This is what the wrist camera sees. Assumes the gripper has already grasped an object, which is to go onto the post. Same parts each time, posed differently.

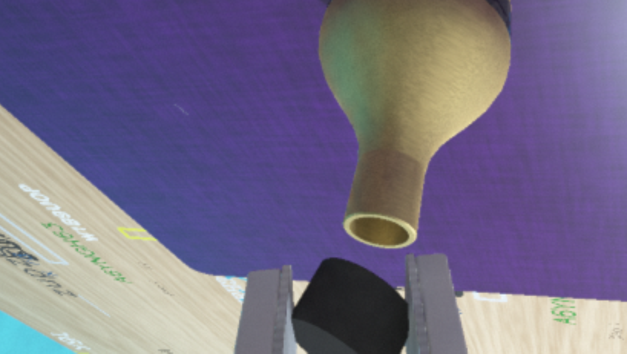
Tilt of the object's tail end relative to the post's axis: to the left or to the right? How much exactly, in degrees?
Left, 18 degrees

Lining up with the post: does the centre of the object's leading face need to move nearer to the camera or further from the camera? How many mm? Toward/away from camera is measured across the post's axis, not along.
Further, 4.8 mm

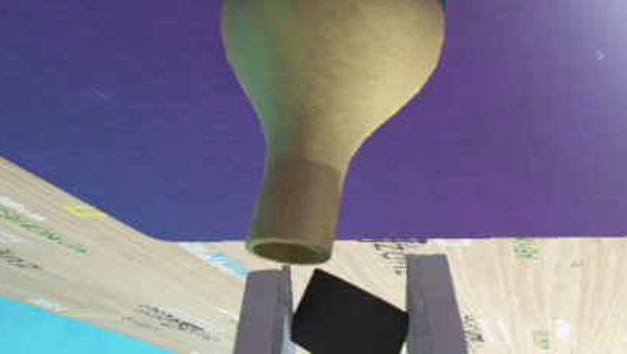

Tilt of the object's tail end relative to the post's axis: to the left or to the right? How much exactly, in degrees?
Left, 18 degrees

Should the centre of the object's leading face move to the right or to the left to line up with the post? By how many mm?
Left, 15.7 mm

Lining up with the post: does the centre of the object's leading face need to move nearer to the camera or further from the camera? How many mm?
Nearer, 5.4 mm

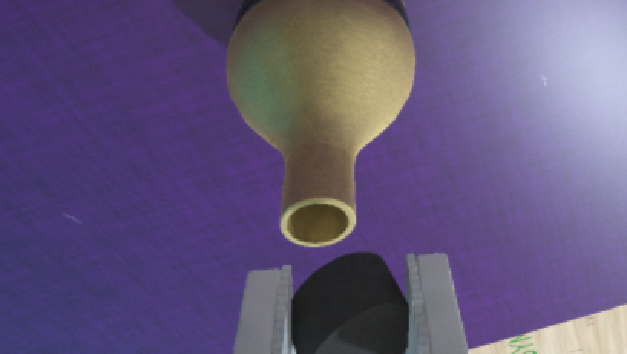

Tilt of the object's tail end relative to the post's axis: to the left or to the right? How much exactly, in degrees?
Right, 21 degrees

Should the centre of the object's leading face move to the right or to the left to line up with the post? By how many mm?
Left, 4.6 mm

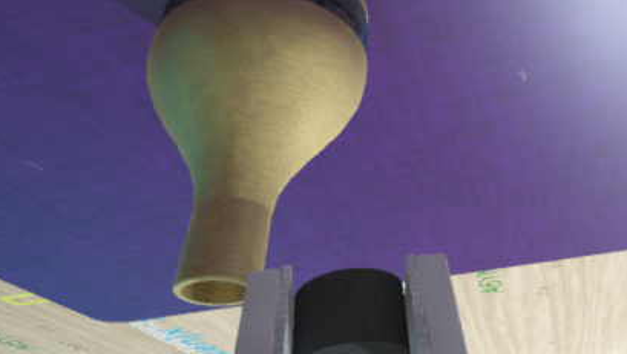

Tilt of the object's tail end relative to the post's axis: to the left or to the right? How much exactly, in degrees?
Right, 4 degrees

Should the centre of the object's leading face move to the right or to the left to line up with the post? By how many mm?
Left, 25.9 mm

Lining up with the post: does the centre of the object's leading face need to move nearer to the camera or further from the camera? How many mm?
Further, 5.7 mm
